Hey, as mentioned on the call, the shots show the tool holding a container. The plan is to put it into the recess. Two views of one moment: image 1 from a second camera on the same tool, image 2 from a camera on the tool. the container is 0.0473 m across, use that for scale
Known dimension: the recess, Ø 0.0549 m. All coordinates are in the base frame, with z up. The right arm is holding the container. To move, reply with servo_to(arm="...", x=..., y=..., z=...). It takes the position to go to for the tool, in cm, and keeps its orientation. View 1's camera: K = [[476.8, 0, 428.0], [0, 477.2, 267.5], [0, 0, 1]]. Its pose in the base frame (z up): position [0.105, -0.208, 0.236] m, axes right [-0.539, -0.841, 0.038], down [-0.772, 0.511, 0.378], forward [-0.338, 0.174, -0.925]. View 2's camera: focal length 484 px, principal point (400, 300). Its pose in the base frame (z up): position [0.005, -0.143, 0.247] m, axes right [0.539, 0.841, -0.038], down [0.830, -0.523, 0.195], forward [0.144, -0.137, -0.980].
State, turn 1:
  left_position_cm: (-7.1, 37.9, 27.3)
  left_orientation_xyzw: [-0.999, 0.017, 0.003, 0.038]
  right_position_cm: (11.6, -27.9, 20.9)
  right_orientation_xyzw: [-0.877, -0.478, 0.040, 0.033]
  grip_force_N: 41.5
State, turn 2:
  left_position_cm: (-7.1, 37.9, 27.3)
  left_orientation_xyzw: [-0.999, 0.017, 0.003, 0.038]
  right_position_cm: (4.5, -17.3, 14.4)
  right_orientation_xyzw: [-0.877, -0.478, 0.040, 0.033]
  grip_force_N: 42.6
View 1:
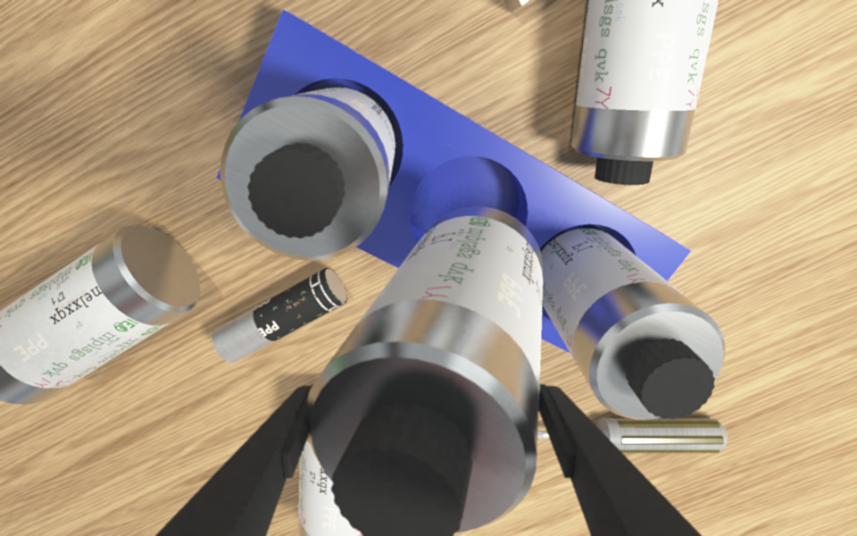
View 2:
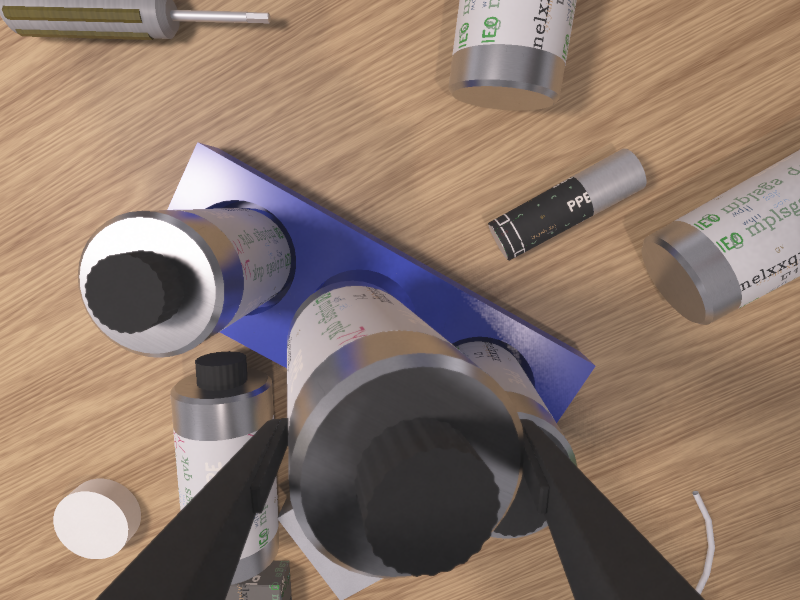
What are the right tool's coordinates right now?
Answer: (4.5, -17.3, 14.4)
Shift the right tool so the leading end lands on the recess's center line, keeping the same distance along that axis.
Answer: servo_to(arm="right", x=4.9, y=-17.8, z=14.4)
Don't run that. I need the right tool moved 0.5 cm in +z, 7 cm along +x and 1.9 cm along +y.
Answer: servo_to(arm="right", x=11.5, y=-15.4, z=14.9)
